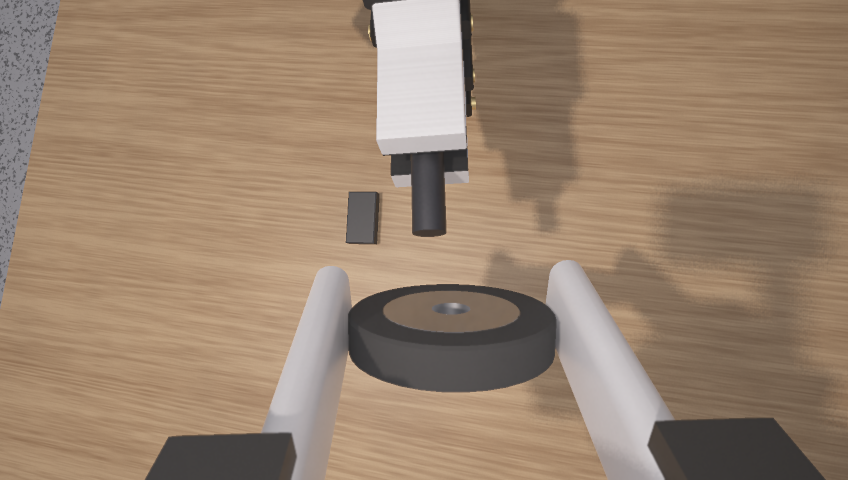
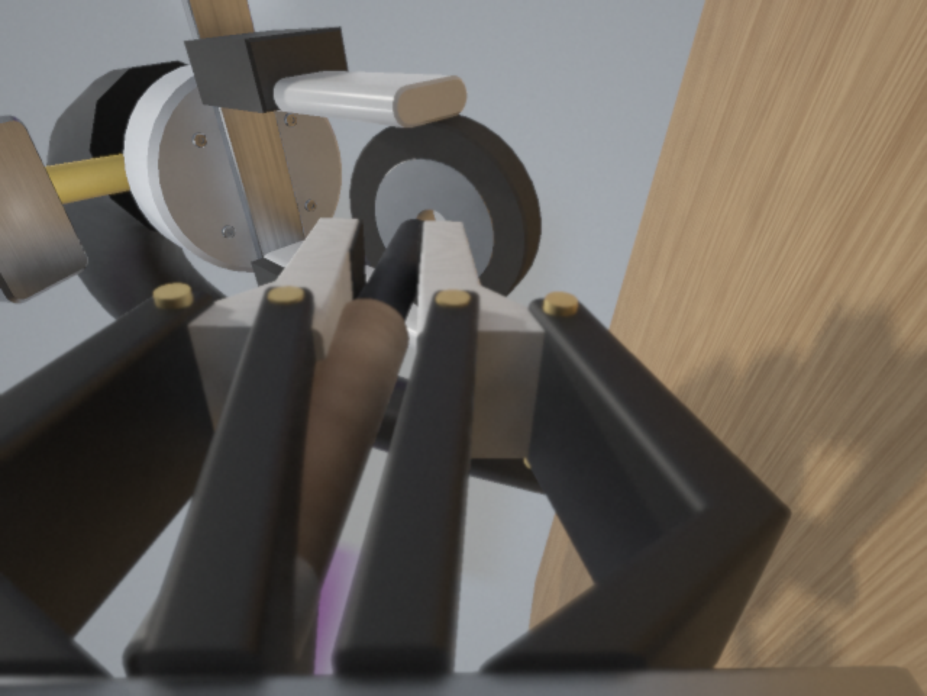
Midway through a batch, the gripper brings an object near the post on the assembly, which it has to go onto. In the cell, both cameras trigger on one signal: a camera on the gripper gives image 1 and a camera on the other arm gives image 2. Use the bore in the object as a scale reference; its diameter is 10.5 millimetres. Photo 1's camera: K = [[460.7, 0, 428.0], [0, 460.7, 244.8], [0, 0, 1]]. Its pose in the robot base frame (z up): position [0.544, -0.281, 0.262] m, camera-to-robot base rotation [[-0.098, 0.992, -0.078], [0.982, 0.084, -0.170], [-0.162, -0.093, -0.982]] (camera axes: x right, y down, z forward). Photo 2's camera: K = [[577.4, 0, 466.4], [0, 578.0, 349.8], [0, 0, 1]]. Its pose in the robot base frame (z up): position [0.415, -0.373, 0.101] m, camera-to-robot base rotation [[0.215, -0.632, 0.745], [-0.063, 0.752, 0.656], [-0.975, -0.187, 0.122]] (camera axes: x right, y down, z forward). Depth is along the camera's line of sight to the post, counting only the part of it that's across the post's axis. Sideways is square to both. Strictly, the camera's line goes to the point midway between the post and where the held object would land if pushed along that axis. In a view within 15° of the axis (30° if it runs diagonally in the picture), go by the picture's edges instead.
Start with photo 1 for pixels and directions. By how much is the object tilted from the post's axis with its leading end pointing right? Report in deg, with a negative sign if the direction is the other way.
+2
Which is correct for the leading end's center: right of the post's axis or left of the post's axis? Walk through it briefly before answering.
Leading end at (450, 308), post at (429, 233)
Gap along the axis ≈ 21.2 mm
Pushed straight on, it lands at (448, 232)
Its miss has a component of 18.7 px right
Scale that way ≈ 3.54 px/mm
Offset = 18.7 / 3.54 = 5.3 mm
Answer: Right
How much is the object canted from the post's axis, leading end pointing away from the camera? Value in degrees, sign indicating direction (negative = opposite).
-21
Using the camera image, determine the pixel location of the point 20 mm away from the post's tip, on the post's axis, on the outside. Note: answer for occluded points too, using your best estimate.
(431, 304)
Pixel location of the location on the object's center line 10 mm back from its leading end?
(450, 343)
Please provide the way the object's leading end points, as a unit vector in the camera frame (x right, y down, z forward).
[0.00, -0.99, -0.16]
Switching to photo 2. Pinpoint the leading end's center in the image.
(431, 228)
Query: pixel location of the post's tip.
(416, 238)
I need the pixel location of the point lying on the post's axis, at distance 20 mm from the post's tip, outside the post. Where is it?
(429, 210)
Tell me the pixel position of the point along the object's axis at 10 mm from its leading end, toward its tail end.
(449, 215)
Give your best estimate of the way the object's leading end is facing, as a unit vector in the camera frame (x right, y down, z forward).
[-0.45, 0.52, -0.73]
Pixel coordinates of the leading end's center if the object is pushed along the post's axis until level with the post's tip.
(418, 259)
